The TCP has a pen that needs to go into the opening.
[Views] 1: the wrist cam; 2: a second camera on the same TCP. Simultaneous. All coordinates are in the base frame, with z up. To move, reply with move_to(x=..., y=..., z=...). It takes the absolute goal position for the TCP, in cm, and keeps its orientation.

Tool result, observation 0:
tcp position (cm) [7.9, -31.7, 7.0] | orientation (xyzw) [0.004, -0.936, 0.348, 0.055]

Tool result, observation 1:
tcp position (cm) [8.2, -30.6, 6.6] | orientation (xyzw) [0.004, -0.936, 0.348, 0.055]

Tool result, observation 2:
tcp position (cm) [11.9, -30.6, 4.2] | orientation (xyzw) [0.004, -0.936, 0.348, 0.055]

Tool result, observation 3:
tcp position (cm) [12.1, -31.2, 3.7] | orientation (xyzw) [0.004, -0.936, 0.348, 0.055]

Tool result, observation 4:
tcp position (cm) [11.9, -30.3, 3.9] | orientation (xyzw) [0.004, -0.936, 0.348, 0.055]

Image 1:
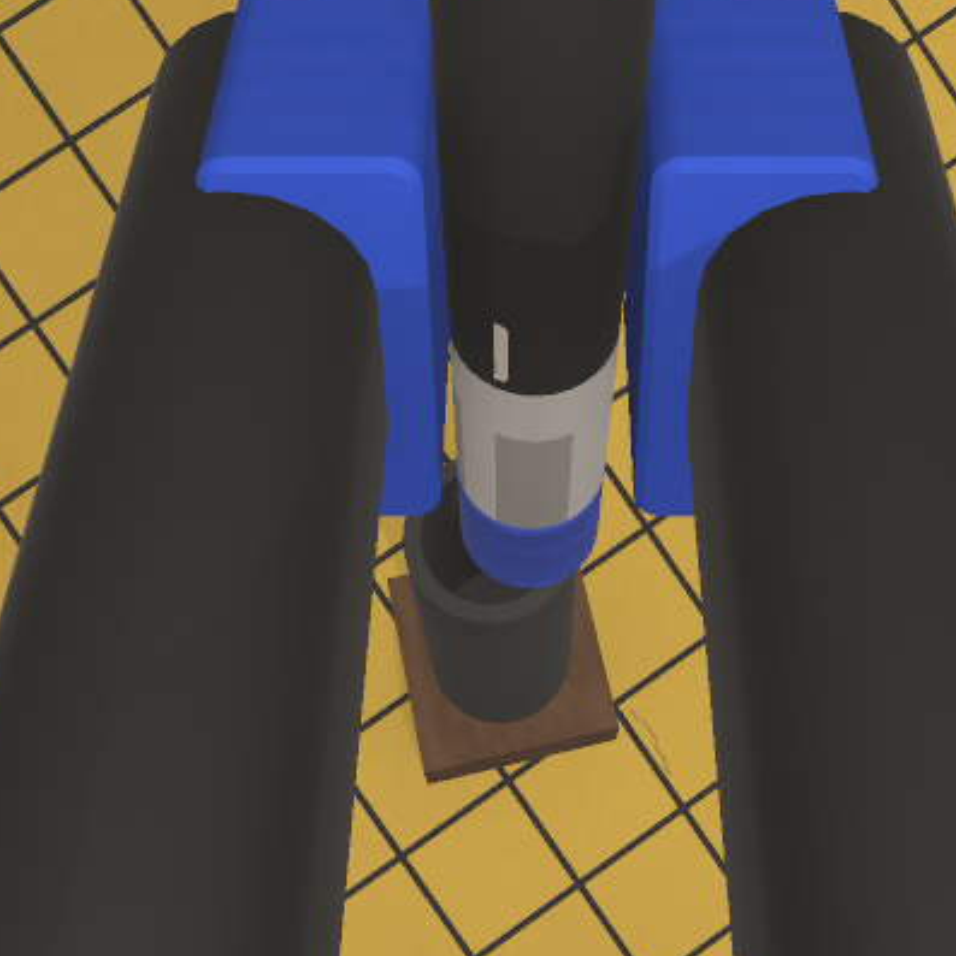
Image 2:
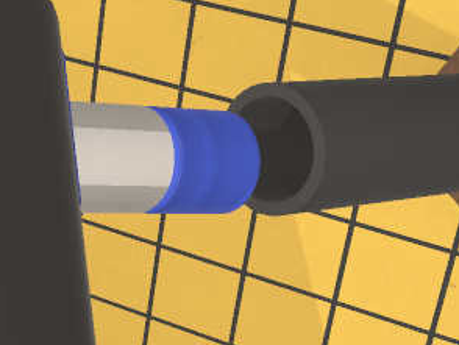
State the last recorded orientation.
[0.004, -0.936, 0.348, 0.055]

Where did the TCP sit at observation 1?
[8.2, -30.6, 6.6]
